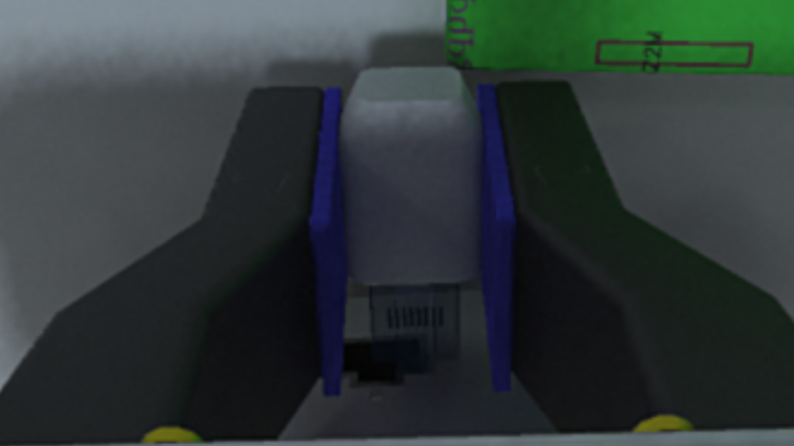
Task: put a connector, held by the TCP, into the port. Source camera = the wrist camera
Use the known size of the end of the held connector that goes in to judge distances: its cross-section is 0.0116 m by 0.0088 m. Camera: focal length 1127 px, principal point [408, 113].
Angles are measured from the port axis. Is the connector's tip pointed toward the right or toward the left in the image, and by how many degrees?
Toward the left, 2°
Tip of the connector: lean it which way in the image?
Right
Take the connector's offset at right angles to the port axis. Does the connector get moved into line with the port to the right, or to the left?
left
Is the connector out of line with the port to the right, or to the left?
right
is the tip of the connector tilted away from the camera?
yes
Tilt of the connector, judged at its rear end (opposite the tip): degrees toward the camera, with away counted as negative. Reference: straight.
5°
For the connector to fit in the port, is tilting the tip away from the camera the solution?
No
